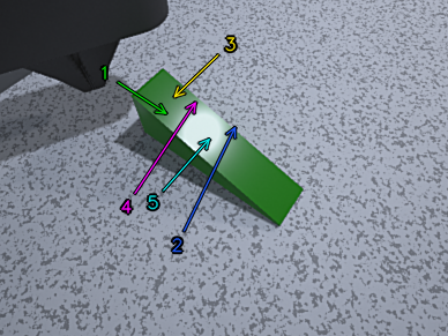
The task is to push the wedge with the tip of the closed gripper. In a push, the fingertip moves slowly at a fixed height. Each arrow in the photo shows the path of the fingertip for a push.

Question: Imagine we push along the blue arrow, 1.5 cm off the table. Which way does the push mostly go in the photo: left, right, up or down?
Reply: up

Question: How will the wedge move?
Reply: It slides, and turns counterclockwise by about 45° (seen from above).
